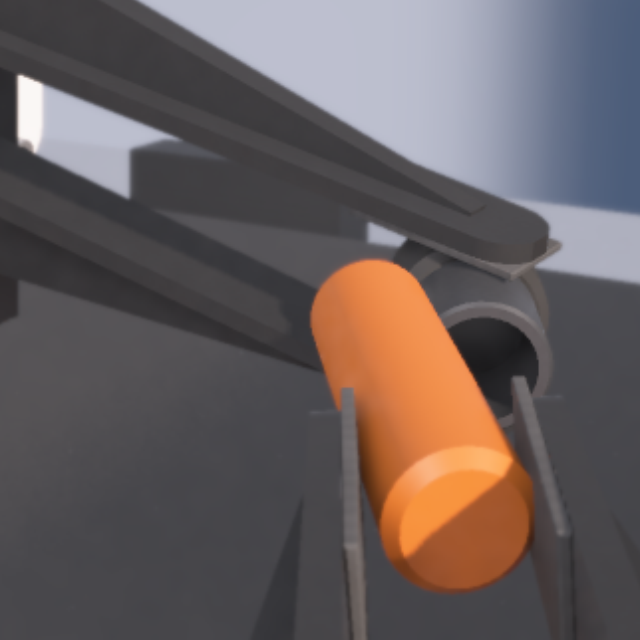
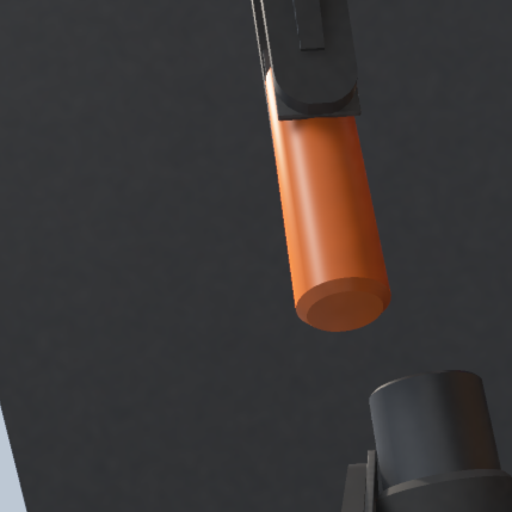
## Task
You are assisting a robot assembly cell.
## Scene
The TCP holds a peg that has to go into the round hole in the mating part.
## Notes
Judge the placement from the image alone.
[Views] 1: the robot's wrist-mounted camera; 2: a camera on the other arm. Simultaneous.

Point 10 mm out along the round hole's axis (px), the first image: (493, 415)
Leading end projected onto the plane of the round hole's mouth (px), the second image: (353, 368)
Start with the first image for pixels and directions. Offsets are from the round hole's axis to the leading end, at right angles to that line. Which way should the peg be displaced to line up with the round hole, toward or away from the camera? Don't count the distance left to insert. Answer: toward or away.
away
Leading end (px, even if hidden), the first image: (367, 312)
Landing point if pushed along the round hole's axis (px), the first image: (366, 284)
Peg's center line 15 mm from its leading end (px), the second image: (327, 209)
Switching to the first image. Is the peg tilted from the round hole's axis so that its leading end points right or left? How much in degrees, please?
8° left
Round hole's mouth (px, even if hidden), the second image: (425, 388)
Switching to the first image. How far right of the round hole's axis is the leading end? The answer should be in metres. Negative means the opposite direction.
-0.0101
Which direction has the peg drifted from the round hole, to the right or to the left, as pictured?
It has drifted to the left.
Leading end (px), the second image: (345, 312)
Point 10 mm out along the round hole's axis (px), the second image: (411, 315)
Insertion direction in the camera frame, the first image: [0.01, -0.24, 0.97]
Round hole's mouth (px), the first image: (482, 369)
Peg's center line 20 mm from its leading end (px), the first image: (410, 406)
